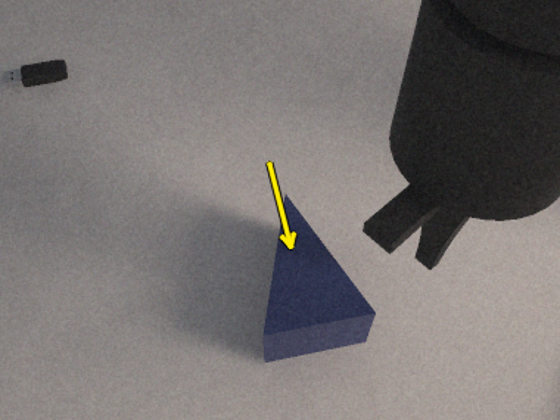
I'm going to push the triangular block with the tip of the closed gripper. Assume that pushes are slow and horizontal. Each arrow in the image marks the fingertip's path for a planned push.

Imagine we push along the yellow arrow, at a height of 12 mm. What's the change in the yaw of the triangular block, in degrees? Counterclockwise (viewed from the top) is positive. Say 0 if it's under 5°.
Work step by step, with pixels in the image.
The push goes from (269, 163) to (290, 246).
In the image, it goes mostly down.
The center of mass is at (305, 292). Projected to the push's height, it's at (305, 297).
The push's line passes through the center of mass.
Pushing down, through the center of mass, slides it with almost no turn.
Answer: 0
